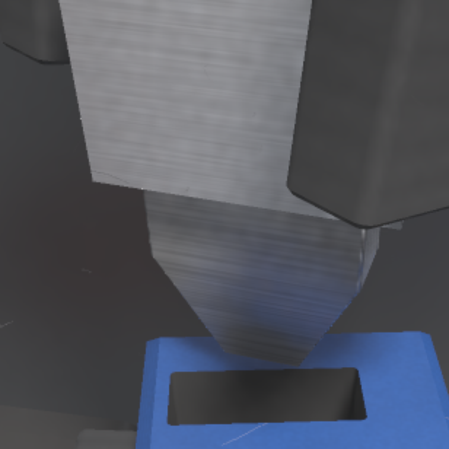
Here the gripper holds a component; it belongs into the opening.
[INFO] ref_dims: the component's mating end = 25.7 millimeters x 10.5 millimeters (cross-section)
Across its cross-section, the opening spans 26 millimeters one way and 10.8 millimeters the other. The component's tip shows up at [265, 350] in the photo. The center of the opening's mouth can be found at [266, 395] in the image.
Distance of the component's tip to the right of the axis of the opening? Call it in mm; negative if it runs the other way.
0.0
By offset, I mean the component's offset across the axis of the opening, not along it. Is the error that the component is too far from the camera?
Yes
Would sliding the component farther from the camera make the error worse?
Yes
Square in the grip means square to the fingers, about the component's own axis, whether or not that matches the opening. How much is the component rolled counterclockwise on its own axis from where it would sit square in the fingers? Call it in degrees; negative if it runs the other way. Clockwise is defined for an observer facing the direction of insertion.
30
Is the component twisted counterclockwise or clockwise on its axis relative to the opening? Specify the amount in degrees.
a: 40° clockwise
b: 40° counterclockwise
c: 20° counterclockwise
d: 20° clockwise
d
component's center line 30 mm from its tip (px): [264, 113]
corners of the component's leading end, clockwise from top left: [234, 334], [307, 348], [298, 366], [224, 352]
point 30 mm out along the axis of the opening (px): [265, 167]
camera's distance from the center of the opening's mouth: 9.8 cm
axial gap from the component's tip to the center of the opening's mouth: 2.8 mm
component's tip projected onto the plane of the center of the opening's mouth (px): [265, 366]
